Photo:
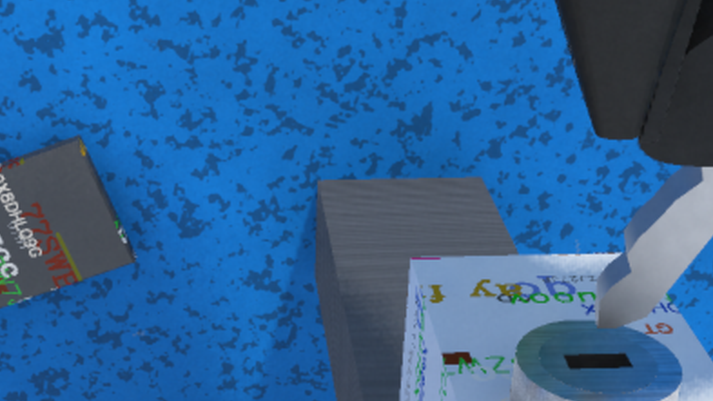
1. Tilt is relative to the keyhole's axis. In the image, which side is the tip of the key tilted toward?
Left
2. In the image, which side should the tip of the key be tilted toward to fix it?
Right
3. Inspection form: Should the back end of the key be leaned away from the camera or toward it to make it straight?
The back end should be leaned 32° away from the camera.
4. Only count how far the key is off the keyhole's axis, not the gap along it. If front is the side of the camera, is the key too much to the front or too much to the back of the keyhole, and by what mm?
Too much to the back, 0.7 mm.
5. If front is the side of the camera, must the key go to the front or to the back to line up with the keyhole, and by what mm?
To the front, 0.7 mm.
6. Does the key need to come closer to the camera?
Yes.
